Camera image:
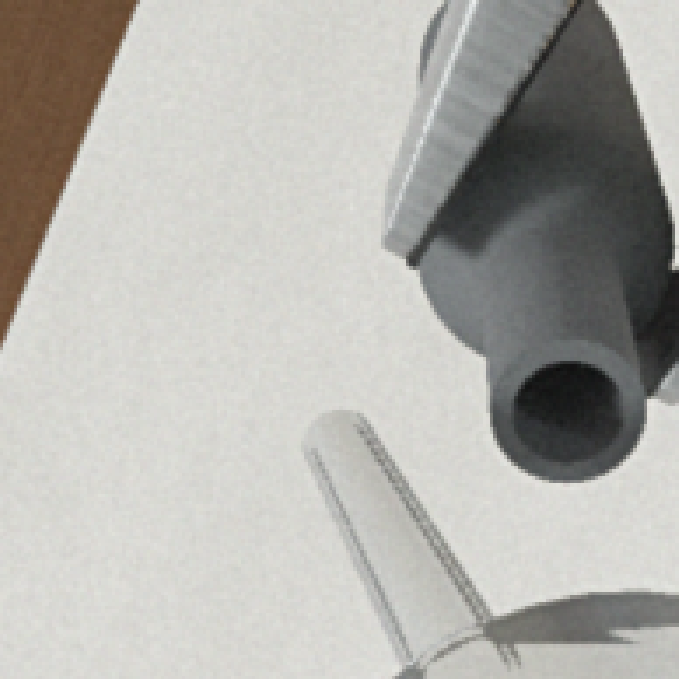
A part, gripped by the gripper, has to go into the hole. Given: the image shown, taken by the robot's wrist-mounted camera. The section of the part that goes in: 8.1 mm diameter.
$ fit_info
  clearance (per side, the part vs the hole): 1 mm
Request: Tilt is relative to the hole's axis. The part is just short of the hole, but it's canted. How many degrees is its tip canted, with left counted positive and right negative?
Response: +16°

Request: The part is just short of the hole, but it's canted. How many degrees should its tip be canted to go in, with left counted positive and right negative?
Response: -16°

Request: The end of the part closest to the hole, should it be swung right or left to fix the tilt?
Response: It should be swung right.

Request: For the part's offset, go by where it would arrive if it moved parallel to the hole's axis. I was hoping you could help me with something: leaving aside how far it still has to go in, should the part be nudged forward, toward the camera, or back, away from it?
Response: forward

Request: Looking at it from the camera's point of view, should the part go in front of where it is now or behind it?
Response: front

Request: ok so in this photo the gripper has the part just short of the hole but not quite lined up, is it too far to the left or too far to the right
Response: too far to the left

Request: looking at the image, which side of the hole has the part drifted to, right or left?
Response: left
